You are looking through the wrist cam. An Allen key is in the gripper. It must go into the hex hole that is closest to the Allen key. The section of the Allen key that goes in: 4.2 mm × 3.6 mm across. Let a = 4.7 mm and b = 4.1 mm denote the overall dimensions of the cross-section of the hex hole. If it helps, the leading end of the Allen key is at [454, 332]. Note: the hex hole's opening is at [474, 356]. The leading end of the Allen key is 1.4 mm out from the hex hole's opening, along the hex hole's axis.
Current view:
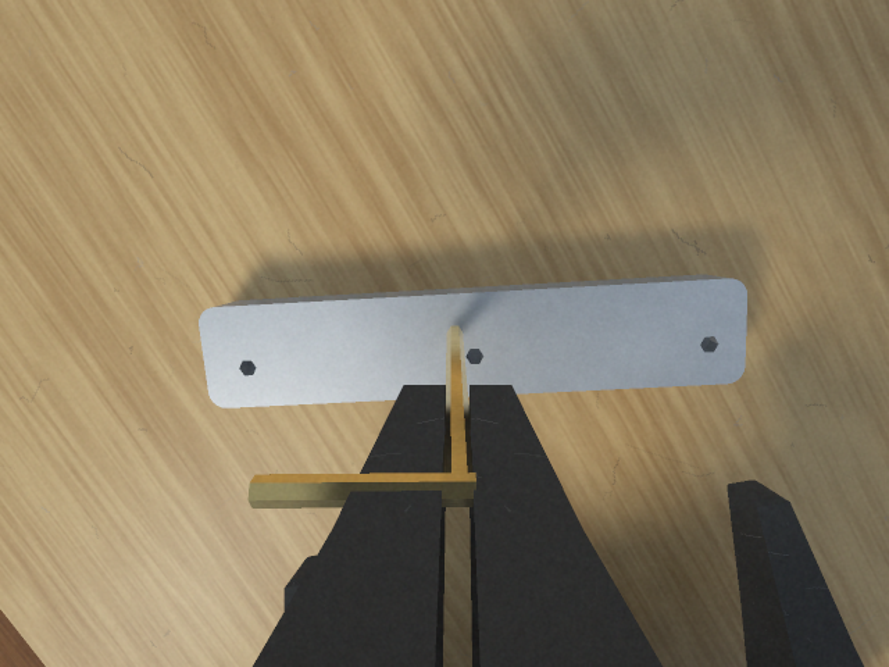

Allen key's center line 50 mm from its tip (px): [457, 411]
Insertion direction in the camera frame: [0.03, -0.17, 0.98]
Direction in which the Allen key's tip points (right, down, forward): [-0.01, -0.27, 0.96]
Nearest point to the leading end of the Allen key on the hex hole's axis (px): [474, 357]
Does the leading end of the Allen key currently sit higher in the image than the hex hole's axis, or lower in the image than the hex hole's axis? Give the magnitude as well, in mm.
Higher, 6.6 mm
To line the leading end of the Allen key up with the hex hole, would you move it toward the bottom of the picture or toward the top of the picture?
Down
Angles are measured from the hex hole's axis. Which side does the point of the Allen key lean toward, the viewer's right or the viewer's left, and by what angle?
The viewer's left, 2°
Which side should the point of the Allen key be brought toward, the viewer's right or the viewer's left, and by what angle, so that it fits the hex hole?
The viewer's right, 2°
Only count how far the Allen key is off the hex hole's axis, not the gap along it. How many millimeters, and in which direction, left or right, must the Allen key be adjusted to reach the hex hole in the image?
5.2 mm, right
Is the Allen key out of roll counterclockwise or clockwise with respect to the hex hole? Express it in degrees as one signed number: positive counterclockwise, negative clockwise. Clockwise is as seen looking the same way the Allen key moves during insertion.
-3
